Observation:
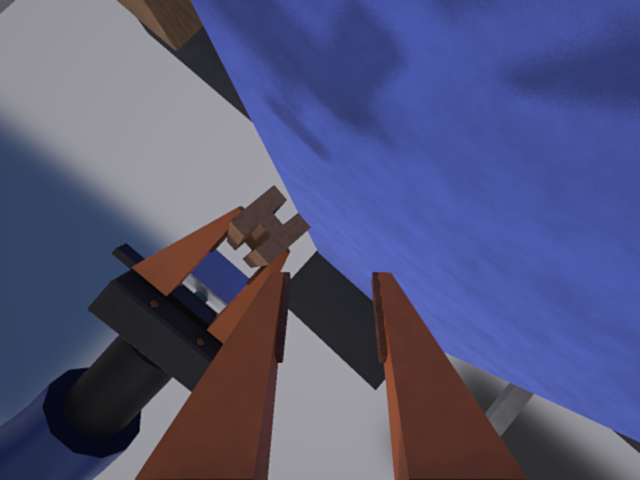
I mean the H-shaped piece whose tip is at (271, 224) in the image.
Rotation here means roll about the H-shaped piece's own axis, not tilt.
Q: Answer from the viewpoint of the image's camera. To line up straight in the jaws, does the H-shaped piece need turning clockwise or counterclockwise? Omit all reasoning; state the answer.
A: Counterclockwise

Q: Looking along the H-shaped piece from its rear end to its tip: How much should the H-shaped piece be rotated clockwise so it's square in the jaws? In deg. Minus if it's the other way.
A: 6
